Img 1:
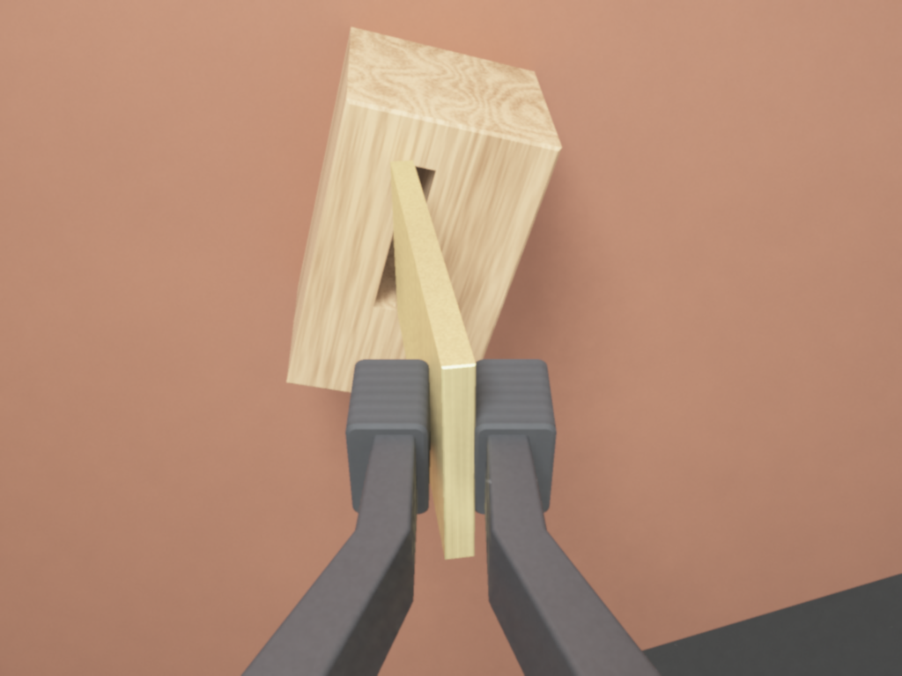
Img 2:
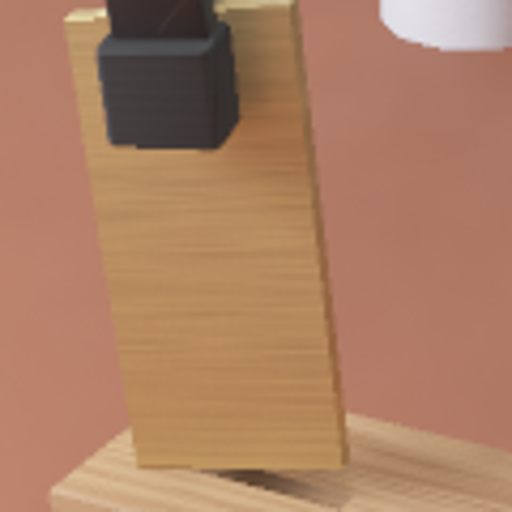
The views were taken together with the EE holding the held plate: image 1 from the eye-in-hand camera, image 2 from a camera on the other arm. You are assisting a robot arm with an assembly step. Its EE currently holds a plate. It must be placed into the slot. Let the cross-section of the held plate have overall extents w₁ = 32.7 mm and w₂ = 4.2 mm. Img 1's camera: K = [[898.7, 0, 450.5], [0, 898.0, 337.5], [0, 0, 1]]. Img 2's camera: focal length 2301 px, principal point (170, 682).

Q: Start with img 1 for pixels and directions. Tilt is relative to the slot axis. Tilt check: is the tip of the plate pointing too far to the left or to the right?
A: left
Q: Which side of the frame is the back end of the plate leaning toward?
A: Right
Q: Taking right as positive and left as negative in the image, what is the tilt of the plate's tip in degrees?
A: -5°
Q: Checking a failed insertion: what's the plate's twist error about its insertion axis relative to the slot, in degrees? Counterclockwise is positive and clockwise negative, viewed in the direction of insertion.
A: 15°
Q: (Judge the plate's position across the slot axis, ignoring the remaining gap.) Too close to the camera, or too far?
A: Too close.
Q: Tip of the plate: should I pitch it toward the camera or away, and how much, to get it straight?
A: Toward, 6°
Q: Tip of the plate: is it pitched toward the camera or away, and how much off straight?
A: Away, 6°
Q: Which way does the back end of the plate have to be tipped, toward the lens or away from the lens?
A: Away from the lens
